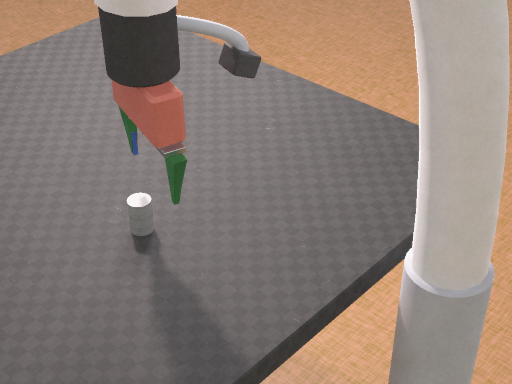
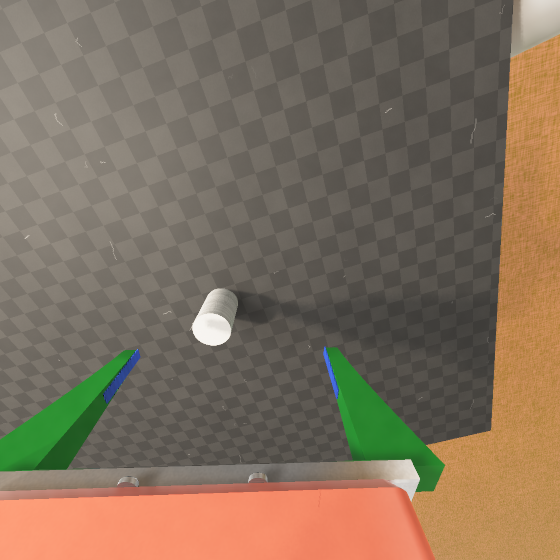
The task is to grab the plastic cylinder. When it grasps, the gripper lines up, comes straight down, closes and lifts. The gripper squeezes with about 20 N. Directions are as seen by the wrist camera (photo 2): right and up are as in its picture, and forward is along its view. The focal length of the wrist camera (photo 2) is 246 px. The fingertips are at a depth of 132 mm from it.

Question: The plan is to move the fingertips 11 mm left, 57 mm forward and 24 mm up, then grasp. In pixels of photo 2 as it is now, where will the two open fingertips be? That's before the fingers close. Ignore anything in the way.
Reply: (167, 298) and (296, 298)

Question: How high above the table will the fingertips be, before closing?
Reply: 16 mm

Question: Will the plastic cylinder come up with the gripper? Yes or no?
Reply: No

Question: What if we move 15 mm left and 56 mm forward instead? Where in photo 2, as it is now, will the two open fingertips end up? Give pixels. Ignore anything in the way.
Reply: (161, 331) and (291, 329)

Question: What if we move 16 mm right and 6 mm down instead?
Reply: (170, 364) and (353, 361)

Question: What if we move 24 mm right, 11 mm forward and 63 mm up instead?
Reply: (191, 237) and (360, 238)

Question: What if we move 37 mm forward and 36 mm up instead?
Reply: (171, 284) and (314, 283)

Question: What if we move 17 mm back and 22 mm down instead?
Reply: (117, 413) and (330, 408)

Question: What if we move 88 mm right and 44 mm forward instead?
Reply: (299, 334) and (434, 332)

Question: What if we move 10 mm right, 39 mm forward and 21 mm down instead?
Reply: (185, 366) and (327, 364)

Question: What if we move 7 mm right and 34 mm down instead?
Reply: (153, 417) and (337, 412)
